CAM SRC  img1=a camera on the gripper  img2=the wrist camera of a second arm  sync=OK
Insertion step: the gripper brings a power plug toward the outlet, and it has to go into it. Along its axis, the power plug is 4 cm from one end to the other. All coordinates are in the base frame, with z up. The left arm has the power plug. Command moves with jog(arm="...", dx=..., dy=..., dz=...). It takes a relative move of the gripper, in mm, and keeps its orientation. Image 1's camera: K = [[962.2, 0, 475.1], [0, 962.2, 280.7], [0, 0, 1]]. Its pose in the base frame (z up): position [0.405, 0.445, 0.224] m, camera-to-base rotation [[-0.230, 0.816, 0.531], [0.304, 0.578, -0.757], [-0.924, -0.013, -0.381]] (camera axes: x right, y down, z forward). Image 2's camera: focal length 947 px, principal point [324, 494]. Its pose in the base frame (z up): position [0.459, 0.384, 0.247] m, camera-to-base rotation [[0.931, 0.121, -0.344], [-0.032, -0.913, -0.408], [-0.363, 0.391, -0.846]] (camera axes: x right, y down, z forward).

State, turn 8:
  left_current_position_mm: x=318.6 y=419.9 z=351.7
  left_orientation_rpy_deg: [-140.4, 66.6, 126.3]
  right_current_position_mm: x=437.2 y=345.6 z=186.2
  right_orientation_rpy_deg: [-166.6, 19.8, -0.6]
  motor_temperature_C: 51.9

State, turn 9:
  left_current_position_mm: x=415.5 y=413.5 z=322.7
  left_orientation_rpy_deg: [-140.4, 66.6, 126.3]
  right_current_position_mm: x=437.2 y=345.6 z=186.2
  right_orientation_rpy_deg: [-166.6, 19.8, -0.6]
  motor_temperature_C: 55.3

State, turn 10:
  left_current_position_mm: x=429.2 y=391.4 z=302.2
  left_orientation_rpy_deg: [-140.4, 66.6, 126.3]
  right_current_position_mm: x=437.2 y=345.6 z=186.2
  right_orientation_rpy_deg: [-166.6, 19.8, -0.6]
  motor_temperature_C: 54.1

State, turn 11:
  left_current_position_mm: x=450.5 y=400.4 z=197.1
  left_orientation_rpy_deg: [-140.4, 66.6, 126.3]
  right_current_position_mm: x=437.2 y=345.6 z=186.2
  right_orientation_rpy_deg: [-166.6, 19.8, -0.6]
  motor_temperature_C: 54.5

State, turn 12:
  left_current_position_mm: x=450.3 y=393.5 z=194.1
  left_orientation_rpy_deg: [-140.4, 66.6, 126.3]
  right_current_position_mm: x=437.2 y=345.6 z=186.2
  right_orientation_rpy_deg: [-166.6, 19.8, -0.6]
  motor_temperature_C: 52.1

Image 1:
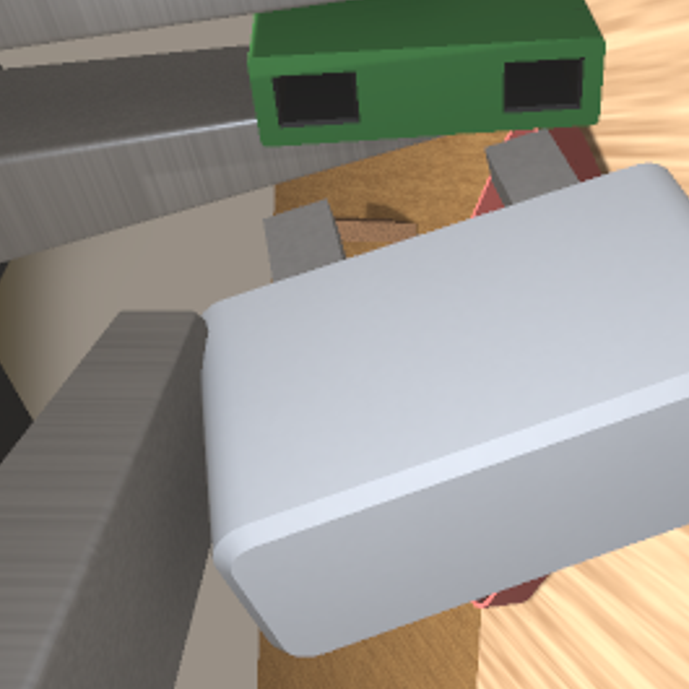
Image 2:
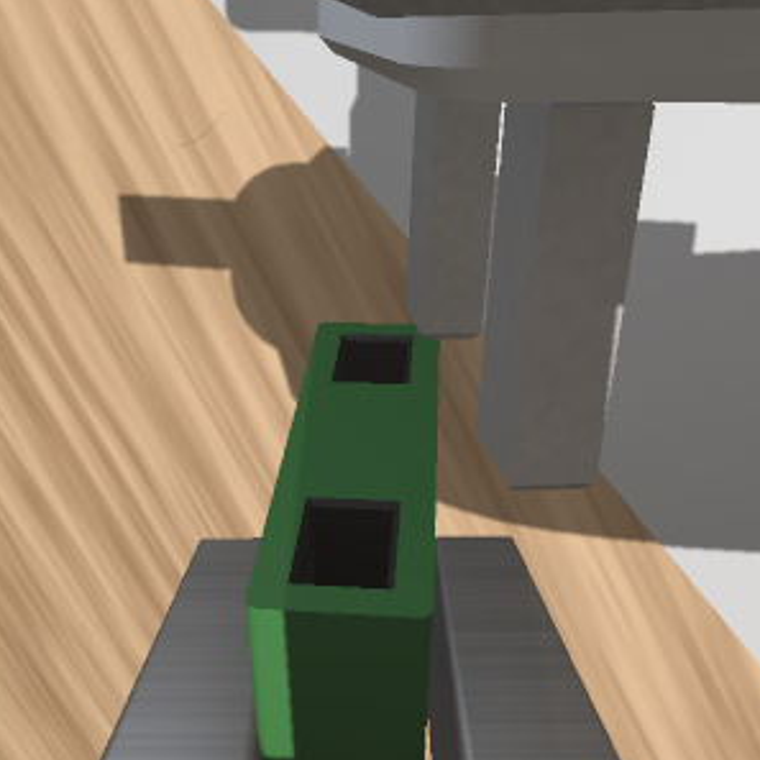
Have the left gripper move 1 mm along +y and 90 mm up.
jog(arm="left", dx=0.0, dy=1.0, dz=90.0)

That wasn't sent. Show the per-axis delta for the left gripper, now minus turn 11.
x=-0.2 y=-6.9 z=-3.0
